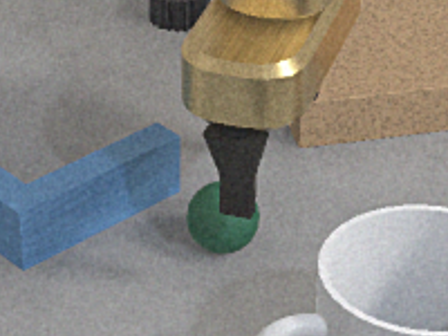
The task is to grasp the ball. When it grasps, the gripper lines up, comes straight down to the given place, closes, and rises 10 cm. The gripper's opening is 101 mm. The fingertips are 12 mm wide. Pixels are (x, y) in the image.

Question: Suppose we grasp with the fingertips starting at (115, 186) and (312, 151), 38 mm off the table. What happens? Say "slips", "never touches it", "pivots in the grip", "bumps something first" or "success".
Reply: never touches it
